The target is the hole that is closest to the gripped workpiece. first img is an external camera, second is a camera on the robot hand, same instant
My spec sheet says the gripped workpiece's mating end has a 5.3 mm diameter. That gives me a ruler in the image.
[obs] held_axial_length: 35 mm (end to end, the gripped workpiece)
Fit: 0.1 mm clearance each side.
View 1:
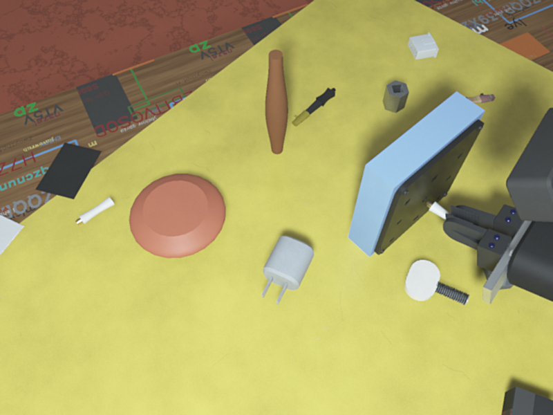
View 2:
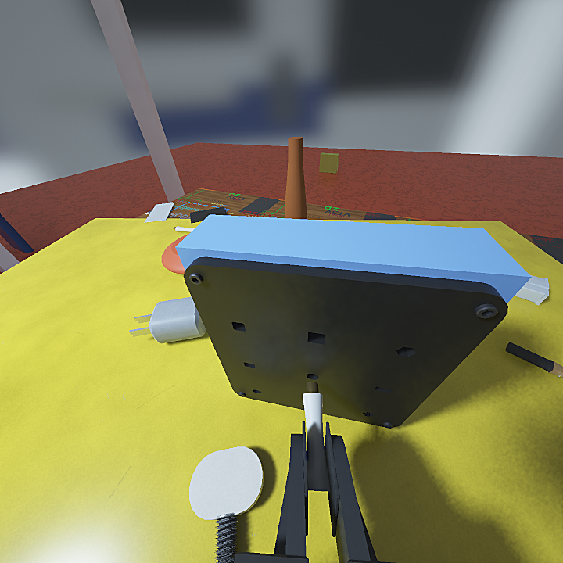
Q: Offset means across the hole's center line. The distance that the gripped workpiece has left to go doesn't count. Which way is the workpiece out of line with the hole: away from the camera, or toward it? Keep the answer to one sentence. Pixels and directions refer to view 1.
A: It is out of line away from the camera.

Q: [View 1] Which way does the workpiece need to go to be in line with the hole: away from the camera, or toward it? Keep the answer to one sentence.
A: It needs to go toward the camera.

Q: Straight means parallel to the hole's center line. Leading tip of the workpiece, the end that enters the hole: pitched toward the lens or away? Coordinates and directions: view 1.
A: Toward the lens

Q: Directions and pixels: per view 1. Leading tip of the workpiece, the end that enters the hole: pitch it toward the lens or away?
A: Away

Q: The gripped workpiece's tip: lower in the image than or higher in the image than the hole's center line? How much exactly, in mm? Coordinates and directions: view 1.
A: lower, 0.6 mm

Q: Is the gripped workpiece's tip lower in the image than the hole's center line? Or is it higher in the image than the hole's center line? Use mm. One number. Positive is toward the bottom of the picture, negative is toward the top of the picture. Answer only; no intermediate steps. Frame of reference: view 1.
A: 0.6
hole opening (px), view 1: (424, 199)
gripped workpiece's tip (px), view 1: (426, 202)
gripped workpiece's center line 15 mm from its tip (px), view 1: (443, 213)
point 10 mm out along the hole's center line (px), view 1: (434, 207)
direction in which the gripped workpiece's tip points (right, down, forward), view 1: [-0.78, -0.58, 0.24]
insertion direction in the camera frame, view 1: [-0.67, -0.64, 0.38]
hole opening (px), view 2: (312, 376)
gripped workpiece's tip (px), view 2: (312, 383)
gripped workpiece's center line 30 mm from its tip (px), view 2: (317, 473)
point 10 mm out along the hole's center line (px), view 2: (310, 400)
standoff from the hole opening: 2.5 mm
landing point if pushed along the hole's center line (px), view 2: (312, 378)
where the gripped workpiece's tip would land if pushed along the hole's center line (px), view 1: (424, 200)

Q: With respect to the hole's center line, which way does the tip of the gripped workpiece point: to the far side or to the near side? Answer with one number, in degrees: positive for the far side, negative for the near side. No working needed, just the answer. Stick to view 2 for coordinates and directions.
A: -6

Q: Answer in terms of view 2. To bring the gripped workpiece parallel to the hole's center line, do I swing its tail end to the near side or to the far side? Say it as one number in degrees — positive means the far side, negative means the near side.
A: -6
